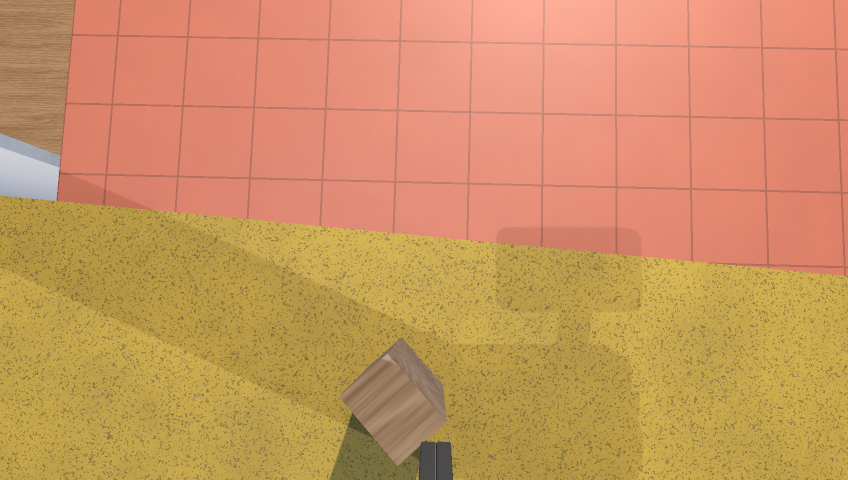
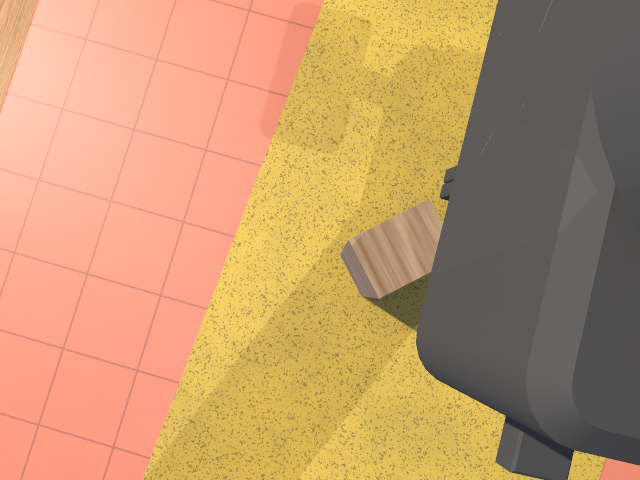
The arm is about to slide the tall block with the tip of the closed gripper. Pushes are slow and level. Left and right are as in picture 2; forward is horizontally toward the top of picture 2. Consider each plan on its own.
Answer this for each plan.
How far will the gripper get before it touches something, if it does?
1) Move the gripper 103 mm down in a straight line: About 42 mm
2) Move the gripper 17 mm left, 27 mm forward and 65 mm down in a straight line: All the way
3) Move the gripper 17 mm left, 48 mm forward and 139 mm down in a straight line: About 108 mm
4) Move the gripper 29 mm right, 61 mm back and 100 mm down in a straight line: All the way
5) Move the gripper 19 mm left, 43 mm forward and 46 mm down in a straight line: All the way
